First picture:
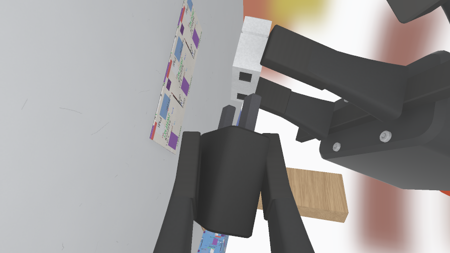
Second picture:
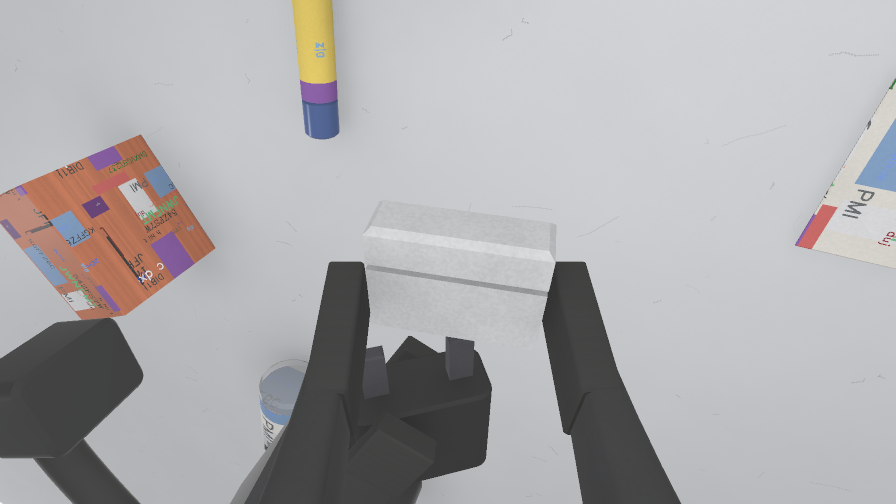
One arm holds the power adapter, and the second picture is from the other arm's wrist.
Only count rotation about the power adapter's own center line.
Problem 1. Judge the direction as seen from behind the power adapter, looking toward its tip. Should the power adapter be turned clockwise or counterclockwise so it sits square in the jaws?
counterclockwise

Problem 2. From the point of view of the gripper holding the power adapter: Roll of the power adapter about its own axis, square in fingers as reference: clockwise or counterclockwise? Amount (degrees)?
clockwise, 22°

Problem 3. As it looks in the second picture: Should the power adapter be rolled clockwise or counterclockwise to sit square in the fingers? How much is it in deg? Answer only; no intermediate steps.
clockwise, 22°

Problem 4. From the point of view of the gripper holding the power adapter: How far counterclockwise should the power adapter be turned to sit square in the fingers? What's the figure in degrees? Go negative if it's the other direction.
22
